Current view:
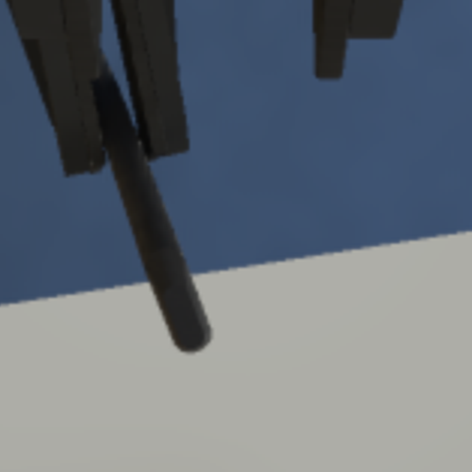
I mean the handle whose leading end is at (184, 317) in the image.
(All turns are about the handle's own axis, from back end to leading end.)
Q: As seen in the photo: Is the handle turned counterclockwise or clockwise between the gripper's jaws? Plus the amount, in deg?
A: counterclockwise, 10 degrees

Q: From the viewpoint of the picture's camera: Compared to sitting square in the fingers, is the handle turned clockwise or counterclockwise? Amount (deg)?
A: counterclockwise, 10 degrees

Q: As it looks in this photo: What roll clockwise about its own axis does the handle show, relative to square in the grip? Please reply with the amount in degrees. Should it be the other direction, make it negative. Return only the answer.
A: -10
